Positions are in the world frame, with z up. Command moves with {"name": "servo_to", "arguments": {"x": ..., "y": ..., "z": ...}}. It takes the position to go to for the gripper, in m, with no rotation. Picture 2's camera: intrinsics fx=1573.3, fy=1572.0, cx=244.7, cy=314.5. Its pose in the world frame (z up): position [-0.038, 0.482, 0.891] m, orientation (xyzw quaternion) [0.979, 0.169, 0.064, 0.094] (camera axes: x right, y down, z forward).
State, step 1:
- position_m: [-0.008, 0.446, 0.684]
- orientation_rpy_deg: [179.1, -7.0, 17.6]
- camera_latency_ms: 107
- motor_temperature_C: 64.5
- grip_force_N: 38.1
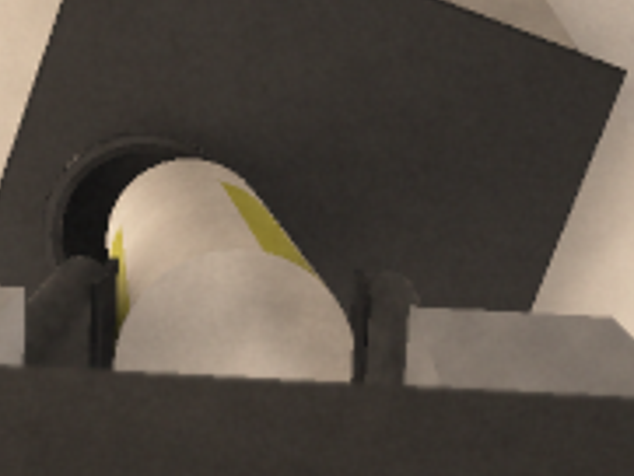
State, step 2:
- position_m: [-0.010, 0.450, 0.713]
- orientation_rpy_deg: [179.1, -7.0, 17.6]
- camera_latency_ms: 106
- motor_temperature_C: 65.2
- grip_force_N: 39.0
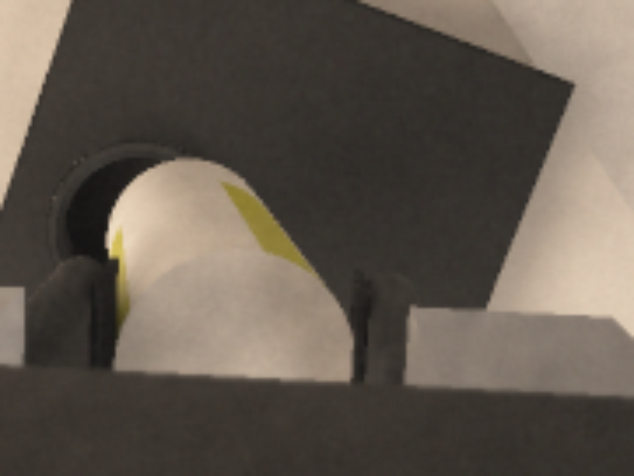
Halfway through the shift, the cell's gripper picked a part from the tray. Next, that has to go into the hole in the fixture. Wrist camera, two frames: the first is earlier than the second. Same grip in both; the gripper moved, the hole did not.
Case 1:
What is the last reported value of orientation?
[179.1, -7.0, 17.6]
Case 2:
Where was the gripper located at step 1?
[-0.008, 0.446, 0.684]
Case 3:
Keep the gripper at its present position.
{"name": "servo_to", "arguments": {"x": -0.010, "y": 0.450, "z": 0.713}}
